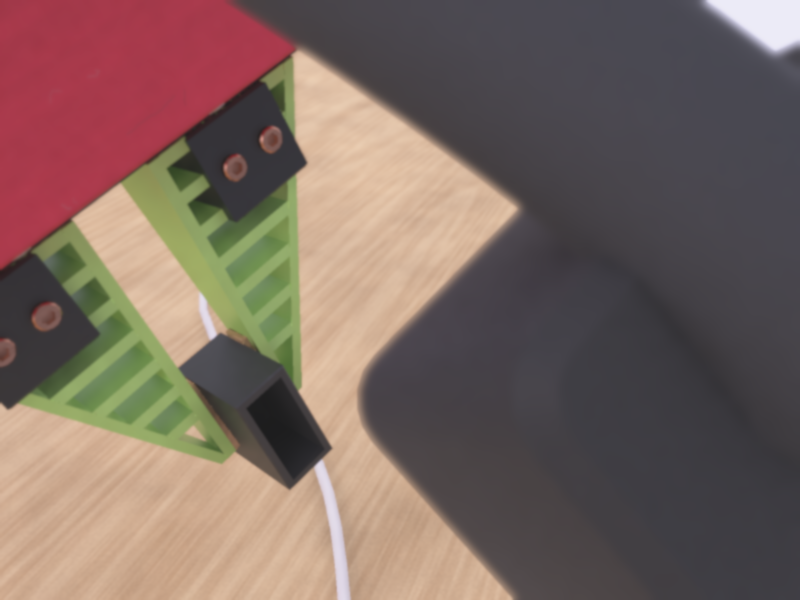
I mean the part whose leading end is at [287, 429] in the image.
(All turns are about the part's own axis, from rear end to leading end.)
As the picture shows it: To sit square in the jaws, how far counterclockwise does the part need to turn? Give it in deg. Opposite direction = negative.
1.7
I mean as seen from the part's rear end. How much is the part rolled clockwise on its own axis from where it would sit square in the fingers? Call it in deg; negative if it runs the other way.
-1.7
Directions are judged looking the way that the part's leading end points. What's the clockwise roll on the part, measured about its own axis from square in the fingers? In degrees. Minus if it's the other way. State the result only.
-1.7
